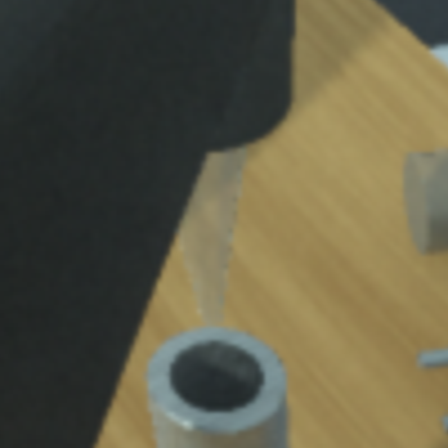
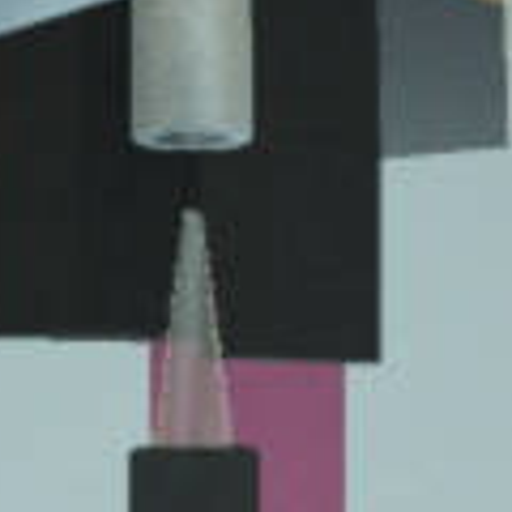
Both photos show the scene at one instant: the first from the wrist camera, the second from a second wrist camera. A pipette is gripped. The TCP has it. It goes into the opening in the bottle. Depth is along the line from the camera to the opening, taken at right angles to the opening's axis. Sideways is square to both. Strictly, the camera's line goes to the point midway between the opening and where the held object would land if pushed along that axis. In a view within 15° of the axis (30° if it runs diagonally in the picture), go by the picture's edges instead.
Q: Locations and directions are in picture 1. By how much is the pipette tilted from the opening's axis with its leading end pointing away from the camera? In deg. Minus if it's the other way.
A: 0
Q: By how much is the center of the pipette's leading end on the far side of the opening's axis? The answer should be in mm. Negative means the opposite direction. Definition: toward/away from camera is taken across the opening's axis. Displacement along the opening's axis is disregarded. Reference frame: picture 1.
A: 0.1
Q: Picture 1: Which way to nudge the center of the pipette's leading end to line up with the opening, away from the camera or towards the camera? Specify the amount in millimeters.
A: Towards, 0.1 mm
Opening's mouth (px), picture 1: (216, 376)
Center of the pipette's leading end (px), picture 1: (211, 319)
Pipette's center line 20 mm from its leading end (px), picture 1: (203, 198)
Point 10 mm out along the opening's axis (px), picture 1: (211, 324)
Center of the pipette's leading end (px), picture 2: (192, 211)
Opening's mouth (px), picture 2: (192, 139)
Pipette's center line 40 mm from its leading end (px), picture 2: (193, 484)
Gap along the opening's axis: 10.8 mm
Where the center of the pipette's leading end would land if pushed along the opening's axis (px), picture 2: (192, 139)
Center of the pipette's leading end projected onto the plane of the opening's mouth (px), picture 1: (216, 375)
